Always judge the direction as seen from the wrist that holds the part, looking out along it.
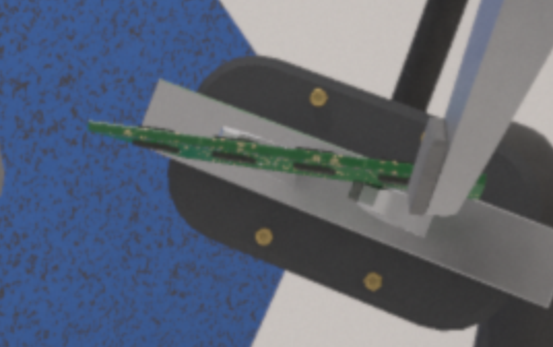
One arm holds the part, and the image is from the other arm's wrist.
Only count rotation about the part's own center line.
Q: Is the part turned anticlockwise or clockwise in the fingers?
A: clockwise
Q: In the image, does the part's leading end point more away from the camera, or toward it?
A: toward
